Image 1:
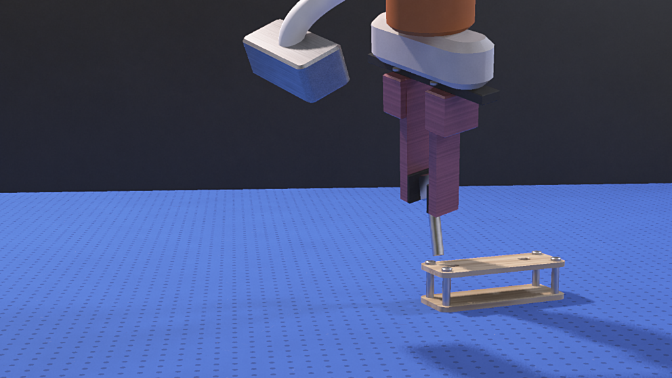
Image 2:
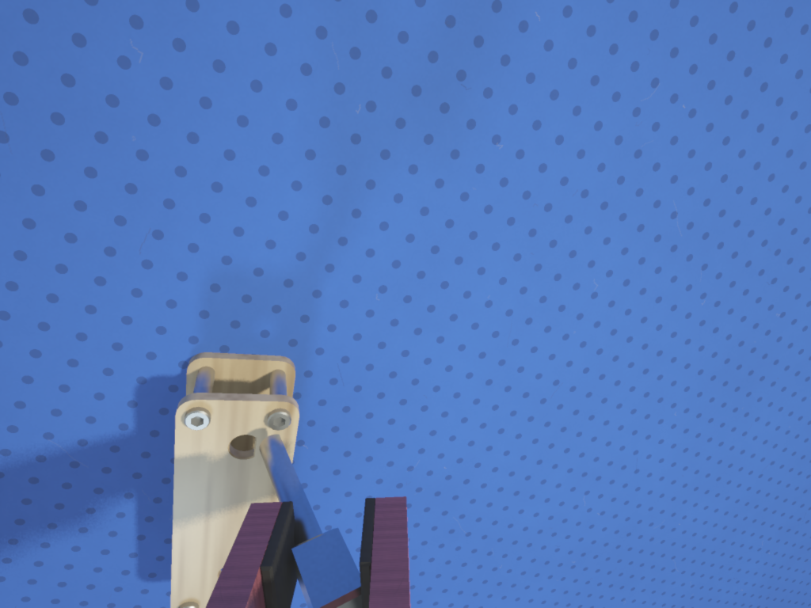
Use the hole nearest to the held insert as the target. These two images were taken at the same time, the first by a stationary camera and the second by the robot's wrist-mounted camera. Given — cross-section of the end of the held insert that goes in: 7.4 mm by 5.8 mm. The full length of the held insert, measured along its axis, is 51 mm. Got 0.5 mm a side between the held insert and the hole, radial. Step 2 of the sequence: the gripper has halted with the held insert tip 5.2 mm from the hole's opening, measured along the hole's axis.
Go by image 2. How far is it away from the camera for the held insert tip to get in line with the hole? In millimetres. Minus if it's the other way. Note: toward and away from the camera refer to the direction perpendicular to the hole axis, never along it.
5
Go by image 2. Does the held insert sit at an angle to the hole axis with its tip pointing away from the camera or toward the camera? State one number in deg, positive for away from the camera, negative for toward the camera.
-1
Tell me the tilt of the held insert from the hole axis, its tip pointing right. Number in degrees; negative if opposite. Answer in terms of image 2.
-15
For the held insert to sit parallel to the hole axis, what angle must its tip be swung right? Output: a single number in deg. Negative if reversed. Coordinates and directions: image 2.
15
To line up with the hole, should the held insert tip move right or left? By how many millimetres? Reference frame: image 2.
7 mm left
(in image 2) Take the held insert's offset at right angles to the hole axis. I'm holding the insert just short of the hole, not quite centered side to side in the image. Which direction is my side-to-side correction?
Leftward.
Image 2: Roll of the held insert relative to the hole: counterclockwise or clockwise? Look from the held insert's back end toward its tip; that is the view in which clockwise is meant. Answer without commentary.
counterclockwise
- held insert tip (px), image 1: [438, 255]
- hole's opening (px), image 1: [451, 265]
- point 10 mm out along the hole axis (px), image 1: [452, 249]
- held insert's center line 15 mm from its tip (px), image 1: [435, 231]
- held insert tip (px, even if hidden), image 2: [272, 443]
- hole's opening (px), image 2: [244, 447]
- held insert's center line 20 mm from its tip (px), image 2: [294, 498]
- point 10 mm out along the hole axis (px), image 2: [243, 472]
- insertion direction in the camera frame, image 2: [-0.25, -0.44, 0.86]
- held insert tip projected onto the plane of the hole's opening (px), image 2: [272, 431]
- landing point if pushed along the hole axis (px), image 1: [438, 263]
